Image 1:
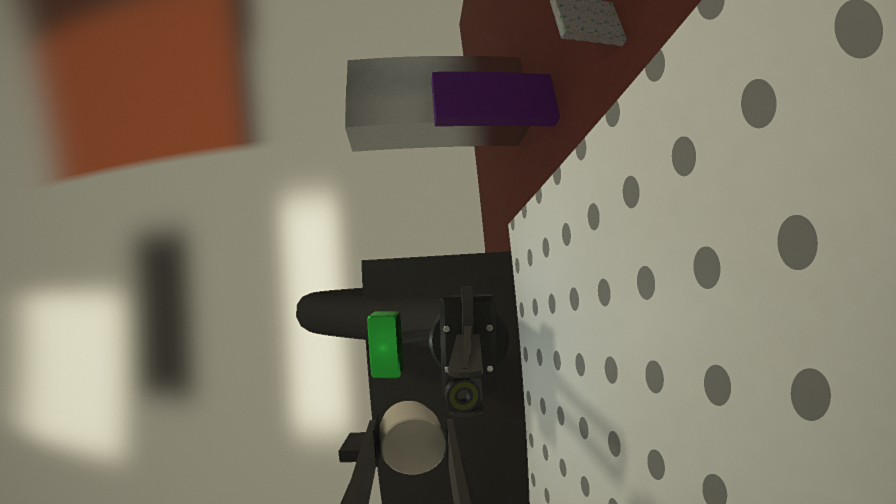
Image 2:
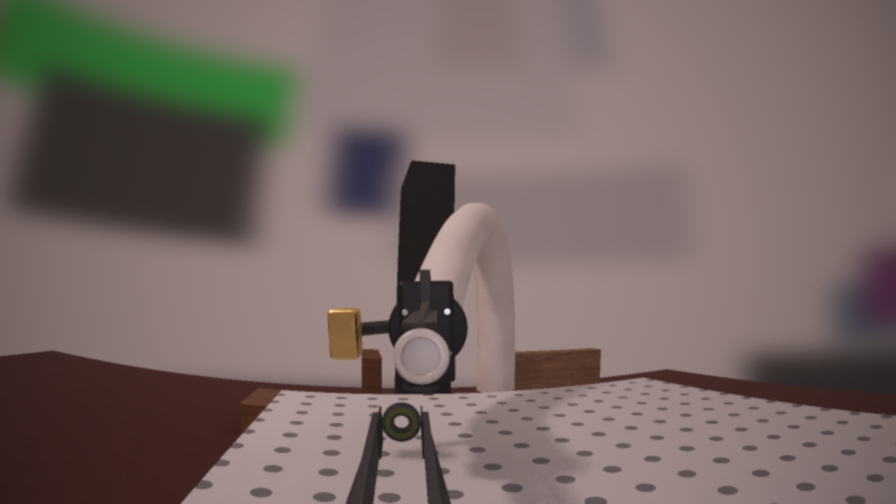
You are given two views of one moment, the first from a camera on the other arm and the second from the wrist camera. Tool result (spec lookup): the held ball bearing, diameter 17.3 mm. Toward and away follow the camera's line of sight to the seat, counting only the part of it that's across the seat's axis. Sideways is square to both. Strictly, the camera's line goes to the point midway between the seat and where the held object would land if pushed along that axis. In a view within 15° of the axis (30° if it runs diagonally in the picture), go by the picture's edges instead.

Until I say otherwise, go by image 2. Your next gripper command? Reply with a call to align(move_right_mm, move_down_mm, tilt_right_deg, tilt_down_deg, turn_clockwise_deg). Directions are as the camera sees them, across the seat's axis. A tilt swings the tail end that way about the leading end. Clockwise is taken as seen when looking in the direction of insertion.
align(8.0, -29.3, -4, 0, 0)
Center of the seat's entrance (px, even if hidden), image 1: (408, 424)
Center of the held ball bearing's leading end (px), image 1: (463, 396)
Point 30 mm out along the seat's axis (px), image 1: (402, 401)
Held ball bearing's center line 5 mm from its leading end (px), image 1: (461, 393)
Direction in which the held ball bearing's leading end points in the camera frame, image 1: [0.20, -0.06, -0.98]
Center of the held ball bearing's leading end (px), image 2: (401, 420)
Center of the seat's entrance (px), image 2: (420, 356)
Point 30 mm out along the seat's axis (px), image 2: (417, 358)
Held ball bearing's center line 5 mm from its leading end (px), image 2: (401, 422)
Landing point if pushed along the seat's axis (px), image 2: (403, 417)
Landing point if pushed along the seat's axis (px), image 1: (468, 402)
